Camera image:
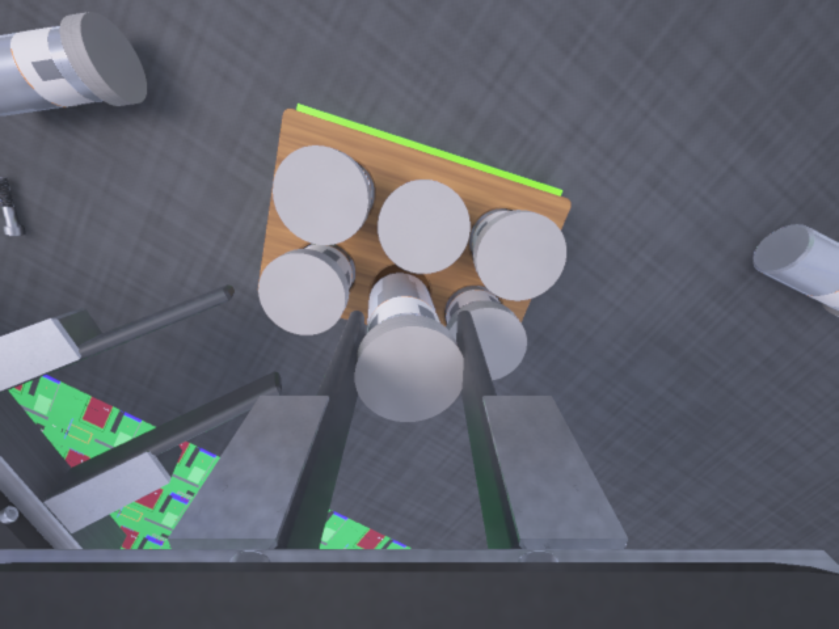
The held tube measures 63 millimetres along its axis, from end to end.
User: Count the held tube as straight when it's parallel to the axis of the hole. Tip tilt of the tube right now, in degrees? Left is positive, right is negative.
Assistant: +6.0°
